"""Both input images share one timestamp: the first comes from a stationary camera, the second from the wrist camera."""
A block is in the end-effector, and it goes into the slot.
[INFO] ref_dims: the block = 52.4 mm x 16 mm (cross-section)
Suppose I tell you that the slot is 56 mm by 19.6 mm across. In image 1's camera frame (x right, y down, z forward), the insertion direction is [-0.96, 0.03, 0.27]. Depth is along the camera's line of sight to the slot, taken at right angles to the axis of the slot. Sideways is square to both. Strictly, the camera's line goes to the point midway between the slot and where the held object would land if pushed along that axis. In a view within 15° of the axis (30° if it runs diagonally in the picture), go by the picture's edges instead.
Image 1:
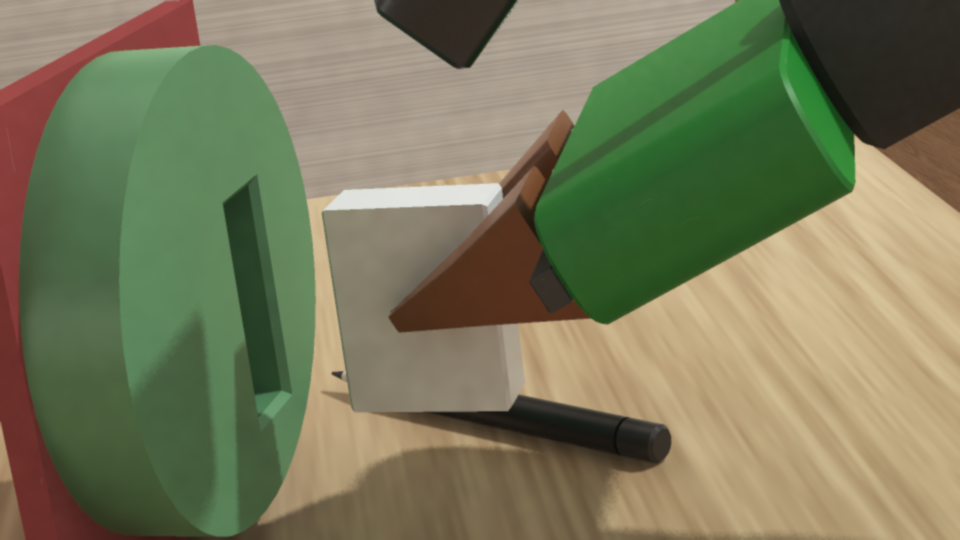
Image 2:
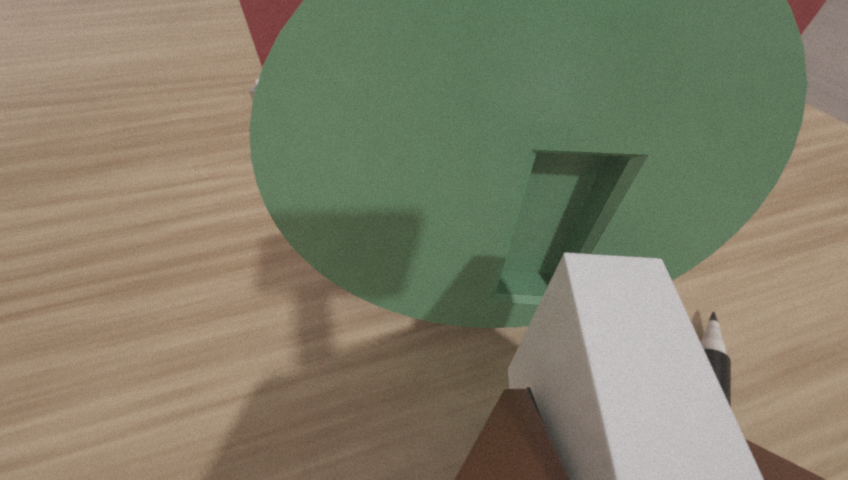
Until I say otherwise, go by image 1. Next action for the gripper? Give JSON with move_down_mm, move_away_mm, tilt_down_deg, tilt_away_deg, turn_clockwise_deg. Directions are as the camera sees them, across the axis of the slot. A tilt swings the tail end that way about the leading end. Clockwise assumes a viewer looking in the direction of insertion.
{"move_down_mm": -0.2, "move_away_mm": 0.0, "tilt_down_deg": 0, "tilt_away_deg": 0, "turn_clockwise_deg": 0}
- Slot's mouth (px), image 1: [258, 302]
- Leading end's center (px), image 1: [345, 301]
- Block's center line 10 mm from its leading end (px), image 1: [384, 300]
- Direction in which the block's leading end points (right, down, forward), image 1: [-0.96, 0.03, 0.28]
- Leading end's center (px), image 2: [564, 324]
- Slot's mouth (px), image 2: [549, 246]
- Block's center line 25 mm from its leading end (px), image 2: [589, 451]
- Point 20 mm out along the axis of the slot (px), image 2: [562, 312]
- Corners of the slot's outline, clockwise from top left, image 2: [538, 158], [634, 162], [556, 302], [496, 298]
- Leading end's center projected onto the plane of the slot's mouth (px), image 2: [548, 246]
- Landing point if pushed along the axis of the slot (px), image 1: [258, 303]

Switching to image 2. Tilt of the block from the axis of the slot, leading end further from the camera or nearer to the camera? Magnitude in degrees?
Further, 0.2°

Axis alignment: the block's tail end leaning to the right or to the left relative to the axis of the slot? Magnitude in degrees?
0.0°

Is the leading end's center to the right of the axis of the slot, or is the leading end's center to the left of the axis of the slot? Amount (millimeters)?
0 mm
